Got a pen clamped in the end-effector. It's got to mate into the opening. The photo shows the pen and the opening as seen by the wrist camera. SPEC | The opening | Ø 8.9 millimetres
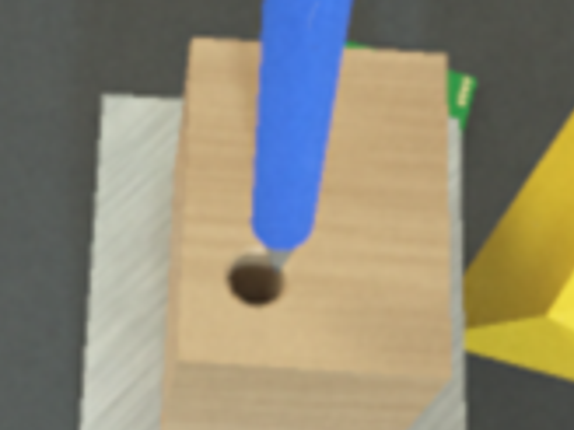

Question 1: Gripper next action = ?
Swing the pen's tail end 5° right and 3° farther from the camera, pivoting on its lower end. Move the pen 2 mm left and 3 mm farther from the camera. Then guide it straight in.
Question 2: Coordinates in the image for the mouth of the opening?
(257, 276)
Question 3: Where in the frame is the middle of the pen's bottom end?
(276, 270)
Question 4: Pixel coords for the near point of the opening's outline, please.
(248, 302)
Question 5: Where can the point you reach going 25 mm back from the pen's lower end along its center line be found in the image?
(285, 192)
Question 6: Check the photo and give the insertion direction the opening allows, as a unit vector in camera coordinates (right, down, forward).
[-0.03, 0.28, 0.96]
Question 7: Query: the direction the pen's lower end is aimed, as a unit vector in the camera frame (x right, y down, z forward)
[0.07, 0.27, 0.96]
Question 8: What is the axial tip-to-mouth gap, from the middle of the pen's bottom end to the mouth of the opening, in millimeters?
10
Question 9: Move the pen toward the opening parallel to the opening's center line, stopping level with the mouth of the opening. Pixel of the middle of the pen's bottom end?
(267, 296)
